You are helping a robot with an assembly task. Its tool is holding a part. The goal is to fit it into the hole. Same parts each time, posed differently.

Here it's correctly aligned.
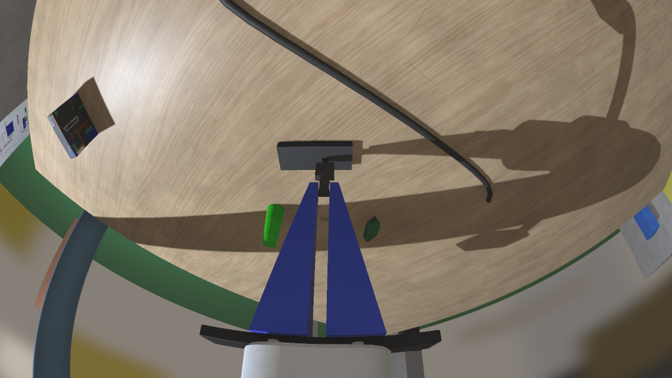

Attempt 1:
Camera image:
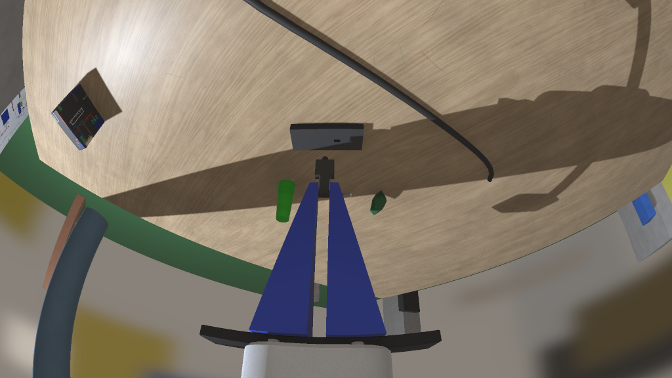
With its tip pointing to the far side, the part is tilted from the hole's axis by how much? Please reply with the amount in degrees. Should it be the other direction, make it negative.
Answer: 1
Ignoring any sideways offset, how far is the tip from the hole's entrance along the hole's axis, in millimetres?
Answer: 18.2 mm

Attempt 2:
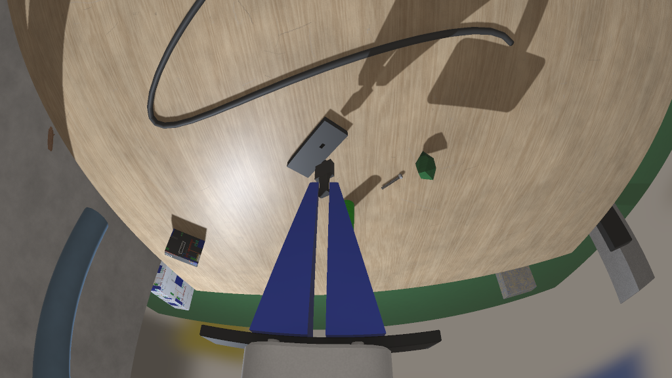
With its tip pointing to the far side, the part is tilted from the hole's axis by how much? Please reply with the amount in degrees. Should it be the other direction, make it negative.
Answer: 0
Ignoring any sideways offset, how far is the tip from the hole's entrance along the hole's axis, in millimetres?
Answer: 19.4 mm

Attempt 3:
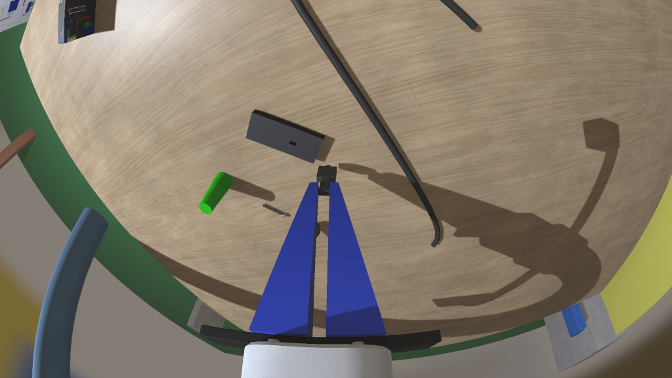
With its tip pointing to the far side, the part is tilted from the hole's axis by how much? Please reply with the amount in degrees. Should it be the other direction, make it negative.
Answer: 3
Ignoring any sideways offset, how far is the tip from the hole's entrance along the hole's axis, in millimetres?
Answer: 0.2 mm

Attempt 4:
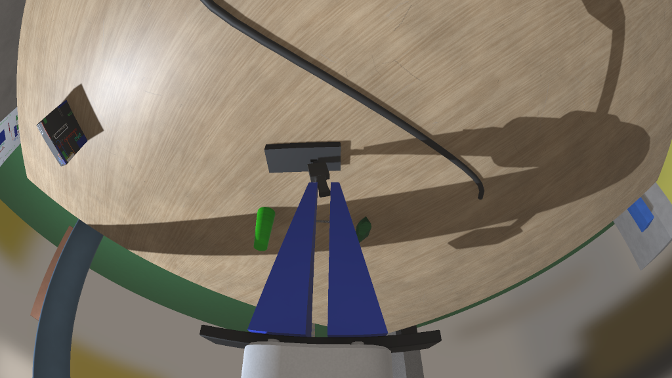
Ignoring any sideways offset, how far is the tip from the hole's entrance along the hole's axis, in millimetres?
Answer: 0.4 mm

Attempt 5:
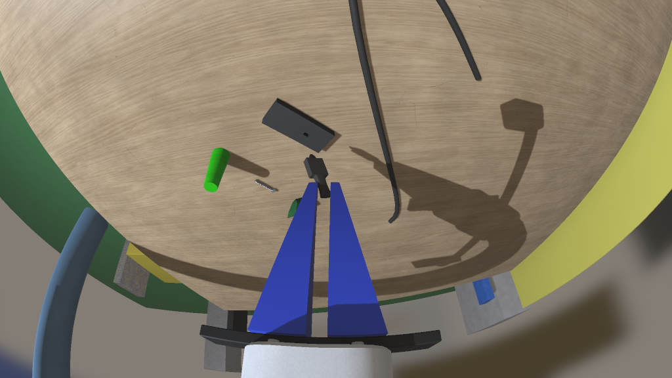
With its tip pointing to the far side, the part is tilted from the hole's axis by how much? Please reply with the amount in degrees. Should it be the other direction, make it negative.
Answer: -13
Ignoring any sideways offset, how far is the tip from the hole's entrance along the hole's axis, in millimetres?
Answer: 29.4 mm

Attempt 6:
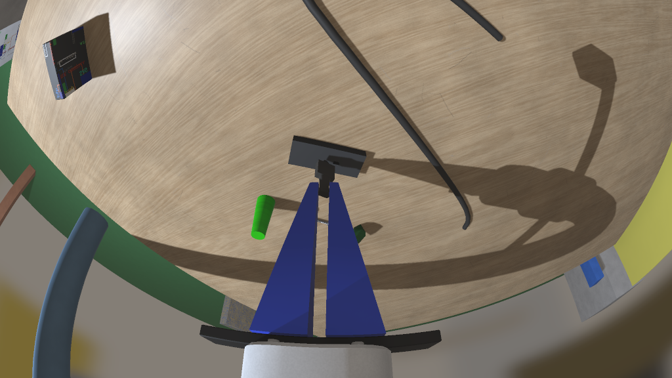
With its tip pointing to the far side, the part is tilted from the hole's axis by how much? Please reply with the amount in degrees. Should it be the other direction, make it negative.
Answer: 0
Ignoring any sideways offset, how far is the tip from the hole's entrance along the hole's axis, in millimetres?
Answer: 1.7 mm

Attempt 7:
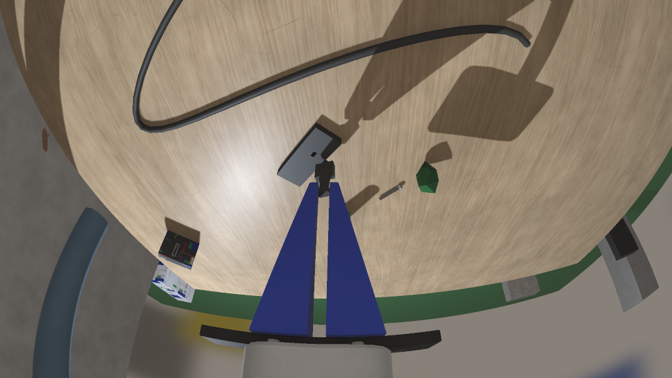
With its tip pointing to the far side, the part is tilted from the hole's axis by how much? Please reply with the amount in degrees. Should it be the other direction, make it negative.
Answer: 2
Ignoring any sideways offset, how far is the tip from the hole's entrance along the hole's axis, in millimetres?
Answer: 0.2 mm
